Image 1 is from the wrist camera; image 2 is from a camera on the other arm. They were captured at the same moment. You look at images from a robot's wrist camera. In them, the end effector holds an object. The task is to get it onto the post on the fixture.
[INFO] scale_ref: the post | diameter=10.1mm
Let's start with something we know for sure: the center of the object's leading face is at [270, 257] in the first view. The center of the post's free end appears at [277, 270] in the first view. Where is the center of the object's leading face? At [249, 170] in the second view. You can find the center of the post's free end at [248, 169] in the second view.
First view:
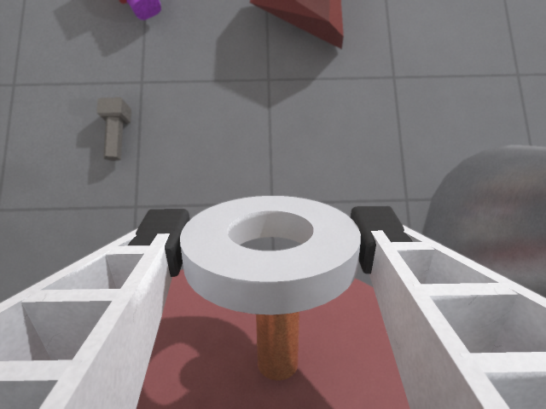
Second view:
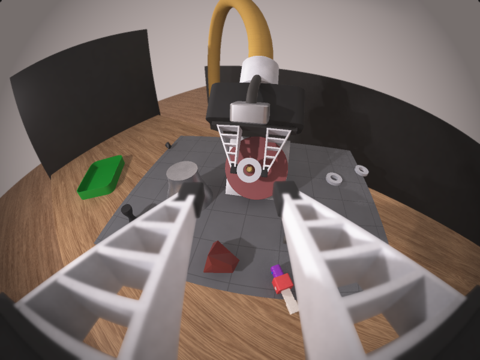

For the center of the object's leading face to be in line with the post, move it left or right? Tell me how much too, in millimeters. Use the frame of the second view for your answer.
Left, 1.3 mm

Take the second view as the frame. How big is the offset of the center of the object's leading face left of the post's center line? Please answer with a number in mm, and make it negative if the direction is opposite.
-1.3

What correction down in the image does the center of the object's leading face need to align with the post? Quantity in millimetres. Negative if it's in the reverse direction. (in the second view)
-1.0

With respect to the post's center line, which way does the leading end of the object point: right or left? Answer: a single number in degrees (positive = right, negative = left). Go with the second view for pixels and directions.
0

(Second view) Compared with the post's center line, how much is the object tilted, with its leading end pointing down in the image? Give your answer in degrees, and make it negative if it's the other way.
0

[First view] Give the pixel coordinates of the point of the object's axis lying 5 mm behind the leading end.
[270, 236]

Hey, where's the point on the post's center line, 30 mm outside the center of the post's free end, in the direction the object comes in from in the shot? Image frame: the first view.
[276, 131]

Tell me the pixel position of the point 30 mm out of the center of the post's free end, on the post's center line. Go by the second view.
[245, 170]

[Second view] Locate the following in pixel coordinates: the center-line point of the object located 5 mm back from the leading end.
[249, 170]

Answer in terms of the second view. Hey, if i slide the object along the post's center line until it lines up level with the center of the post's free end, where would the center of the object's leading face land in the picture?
[249, 170]

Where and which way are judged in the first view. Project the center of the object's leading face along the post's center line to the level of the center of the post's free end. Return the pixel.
[270, 267]

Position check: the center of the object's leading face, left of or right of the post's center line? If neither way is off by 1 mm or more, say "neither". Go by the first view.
Left

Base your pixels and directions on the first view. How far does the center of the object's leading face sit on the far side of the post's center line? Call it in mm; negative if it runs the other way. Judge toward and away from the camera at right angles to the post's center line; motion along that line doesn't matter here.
0.9
